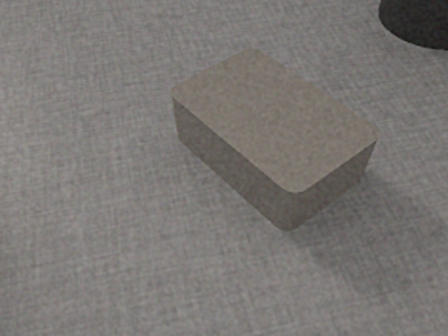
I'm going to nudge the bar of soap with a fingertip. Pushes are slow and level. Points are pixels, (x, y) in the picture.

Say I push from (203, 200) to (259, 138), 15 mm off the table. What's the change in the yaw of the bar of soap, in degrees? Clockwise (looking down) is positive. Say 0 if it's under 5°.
0
